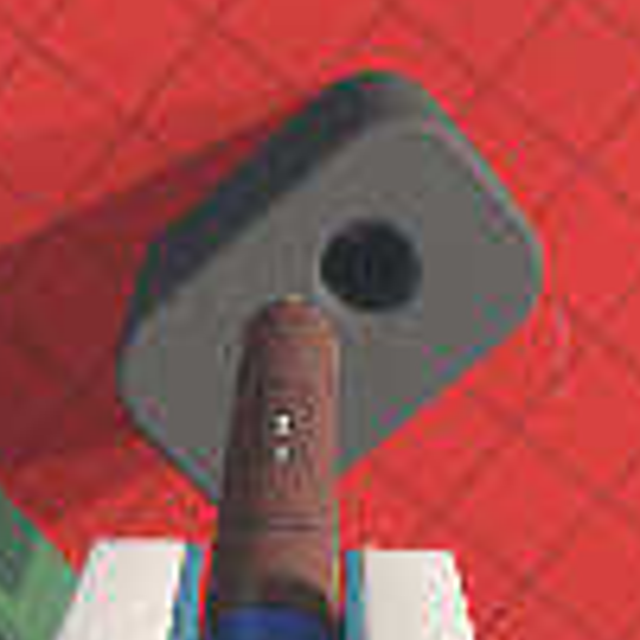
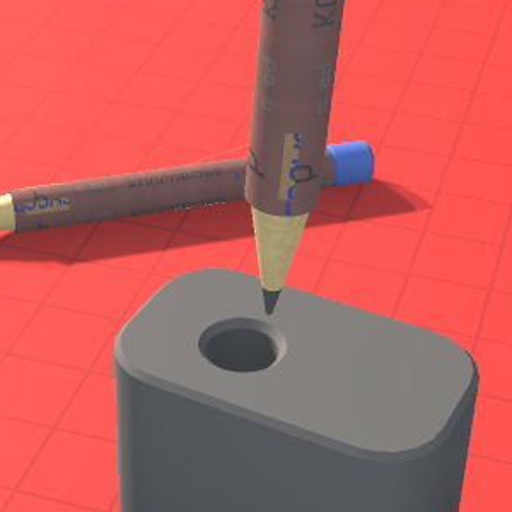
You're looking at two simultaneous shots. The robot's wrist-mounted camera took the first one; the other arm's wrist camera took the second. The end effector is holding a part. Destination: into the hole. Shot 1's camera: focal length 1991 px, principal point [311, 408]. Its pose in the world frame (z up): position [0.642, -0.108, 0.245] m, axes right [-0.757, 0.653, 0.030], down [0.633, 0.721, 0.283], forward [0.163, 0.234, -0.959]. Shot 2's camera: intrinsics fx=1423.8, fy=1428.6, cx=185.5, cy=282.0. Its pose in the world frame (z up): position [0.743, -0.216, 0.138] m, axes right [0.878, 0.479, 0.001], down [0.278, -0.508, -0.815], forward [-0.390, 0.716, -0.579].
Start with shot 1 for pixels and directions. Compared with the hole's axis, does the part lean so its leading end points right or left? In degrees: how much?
Right, 2.2°

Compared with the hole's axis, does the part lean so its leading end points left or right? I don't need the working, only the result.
Right

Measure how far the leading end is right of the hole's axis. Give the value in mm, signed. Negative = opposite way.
-10

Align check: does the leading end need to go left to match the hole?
No

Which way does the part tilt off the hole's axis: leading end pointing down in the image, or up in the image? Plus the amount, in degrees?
Up, 2.3°

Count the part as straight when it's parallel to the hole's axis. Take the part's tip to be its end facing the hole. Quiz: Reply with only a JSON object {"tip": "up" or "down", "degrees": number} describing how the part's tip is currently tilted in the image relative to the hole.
{"tip": "up", "degrees": 2.3}
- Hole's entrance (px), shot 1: [366, 272]
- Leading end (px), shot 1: [291, 295]
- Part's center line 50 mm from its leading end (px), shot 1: [282, 436]
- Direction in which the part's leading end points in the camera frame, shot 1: [0.01, -0.32, 0.95]
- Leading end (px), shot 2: [268, 312]
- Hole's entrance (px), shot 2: [242, 344]
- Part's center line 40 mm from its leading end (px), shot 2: [296, 66]
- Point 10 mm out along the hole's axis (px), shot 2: [244, 292]
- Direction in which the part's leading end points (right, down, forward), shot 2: [-0.05, 0.80, 0.60]
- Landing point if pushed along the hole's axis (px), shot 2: [265, 381]
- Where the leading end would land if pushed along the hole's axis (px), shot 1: [289, 271]

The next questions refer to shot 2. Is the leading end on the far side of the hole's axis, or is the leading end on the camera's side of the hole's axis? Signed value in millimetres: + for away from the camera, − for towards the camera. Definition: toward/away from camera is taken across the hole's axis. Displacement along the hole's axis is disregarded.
-9

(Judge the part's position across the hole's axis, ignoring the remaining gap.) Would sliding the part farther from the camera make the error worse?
No
